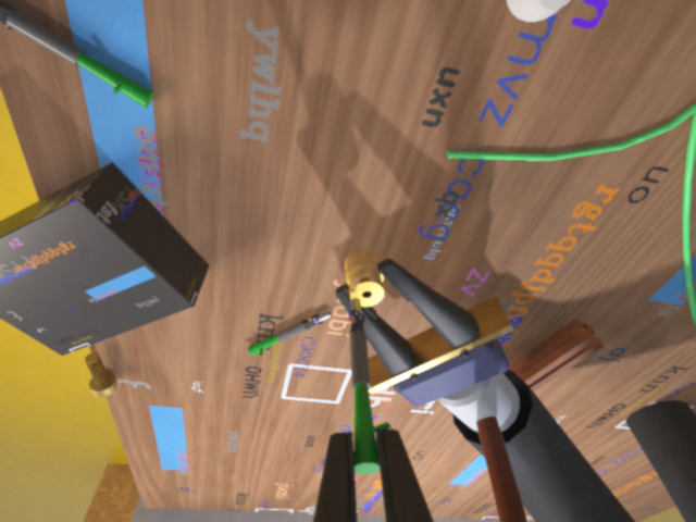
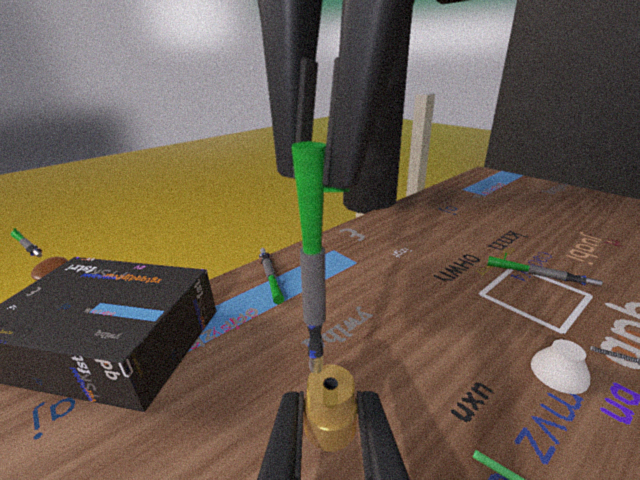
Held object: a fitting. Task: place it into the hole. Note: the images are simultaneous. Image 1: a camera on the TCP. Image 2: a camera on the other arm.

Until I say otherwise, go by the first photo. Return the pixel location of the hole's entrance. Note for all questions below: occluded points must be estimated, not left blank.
(367, 294)
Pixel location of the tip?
(355, 300)
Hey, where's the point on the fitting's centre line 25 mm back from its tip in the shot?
(358, 341)
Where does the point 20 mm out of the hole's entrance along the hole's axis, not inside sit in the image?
(371, 326)
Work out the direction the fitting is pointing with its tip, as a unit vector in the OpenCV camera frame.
[-0.03, -0.63, 0.78]
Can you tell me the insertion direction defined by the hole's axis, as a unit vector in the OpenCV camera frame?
[-0.06, -0.64, 0.77]
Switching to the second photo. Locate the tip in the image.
(316, 368)
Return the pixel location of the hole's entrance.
(330, 383)
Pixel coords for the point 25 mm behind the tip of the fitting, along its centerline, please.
(314, 311)
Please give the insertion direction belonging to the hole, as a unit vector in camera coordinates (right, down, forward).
[0.01, 0.87, 0.49]
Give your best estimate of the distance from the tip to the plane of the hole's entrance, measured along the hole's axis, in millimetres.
3.6
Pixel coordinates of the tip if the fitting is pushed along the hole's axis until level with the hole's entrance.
(316, 375)
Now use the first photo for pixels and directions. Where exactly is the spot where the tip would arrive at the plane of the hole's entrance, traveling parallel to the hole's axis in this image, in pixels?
(355, 295)
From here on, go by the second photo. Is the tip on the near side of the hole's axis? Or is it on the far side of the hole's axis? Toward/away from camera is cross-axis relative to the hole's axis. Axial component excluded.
far side
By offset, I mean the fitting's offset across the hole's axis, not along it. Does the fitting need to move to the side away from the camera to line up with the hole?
No
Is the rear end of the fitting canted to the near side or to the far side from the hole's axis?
far side
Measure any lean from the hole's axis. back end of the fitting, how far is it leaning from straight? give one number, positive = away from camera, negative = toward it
+2°
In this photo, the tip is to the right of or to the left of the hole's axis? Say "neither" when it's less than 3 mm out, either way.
left
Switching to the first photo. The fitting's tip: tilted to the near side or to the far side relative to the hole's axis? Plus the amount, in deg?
1° to the far side
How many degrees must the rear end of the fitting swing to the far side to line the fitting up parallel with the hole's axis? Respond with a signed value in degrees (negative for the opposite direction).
+1
